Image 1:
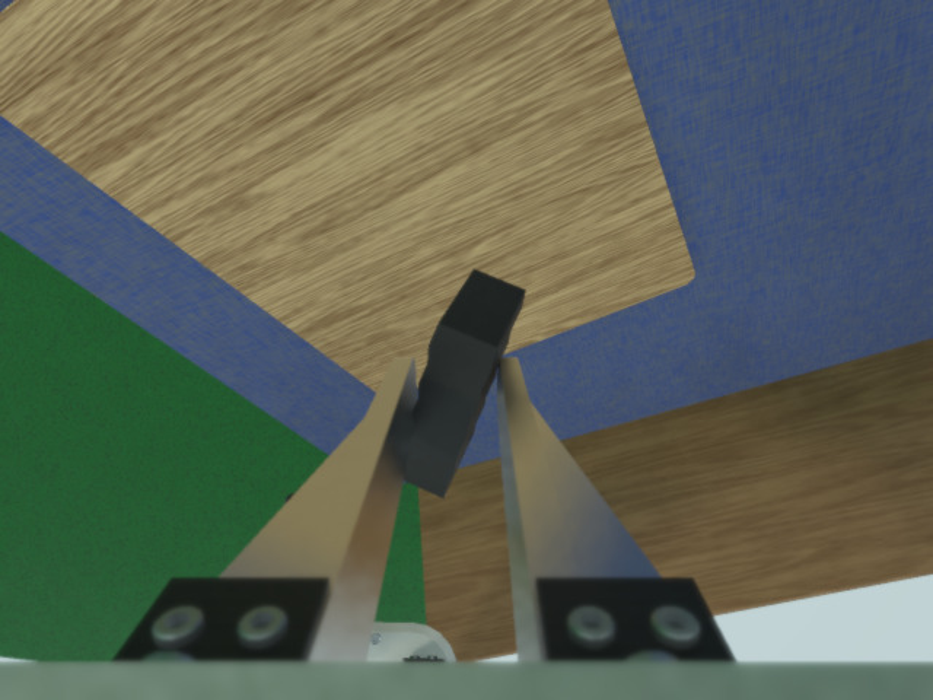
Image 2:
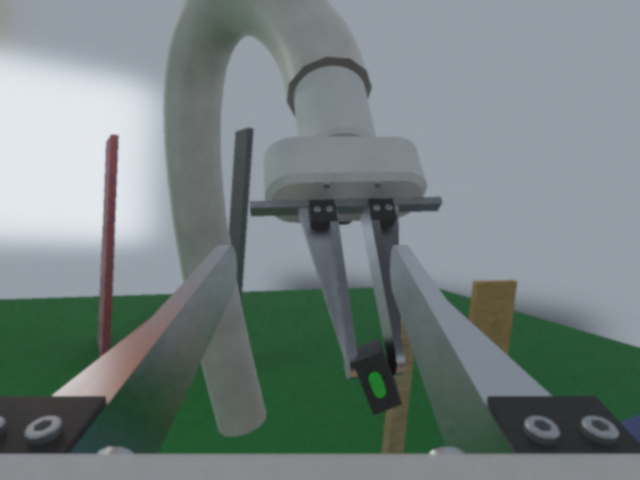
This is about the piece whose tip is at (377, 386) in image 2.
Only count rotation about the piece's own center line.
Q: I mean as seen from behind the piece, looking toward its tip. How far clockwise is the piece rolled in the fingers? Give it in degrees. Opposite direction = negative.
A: 19
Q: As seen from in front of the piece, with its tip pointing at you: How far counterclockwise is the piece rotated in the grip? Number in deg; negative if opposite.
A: 19
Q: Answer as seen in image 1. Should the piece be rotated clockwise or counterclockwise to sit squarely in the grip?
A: counterclockwise
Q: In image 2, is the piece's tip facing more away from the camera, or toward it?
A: toward
